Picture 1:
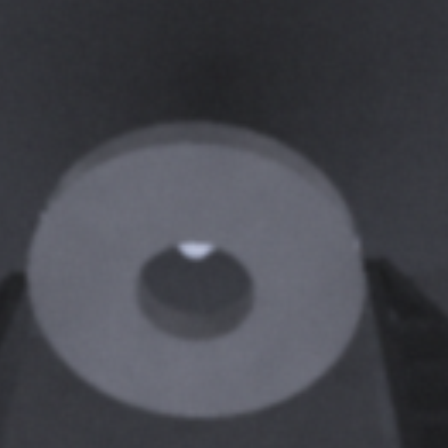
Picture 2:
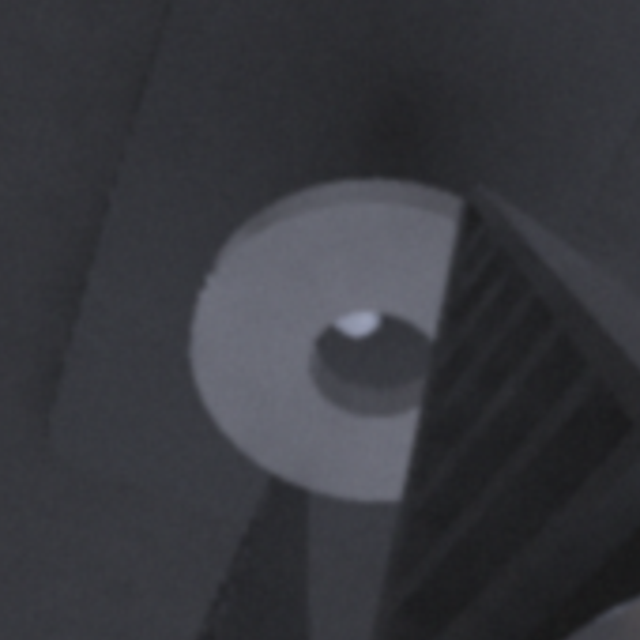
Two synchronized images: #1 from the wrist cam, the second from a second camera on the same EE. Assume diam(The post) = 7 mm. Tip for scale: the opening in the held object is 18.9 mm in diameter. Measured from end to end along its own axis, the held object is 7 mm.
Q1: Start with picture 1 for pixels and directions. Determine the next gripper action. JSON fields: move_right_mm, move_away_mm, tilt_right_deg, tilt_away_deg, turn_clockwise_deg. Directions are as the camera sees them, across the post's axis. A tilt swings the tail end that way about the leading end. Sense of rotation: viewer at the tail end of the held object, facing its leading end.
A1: {"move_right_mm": -0.6, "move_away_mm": -3.6, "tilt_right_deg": 0, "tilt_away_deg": 0, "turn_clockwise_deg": 0}
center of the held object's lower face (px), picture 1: [197, 267]
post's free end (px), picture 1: [195, 243]
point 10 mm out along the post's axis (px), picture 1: [192, 278]
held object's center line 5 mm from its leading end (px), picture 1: [195, 285]
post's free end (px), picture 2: [355, 321]
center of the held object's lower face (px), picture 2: [377, 338]
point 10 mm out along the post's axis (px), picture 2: [351, 360]
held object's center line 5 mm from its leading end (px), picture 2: [375, 358]
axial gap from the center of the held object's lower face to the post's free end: 1.7 mm
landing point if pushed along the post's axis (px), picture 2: [377, 332]
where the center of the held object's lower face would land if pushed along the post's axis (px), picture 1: [197, 261]
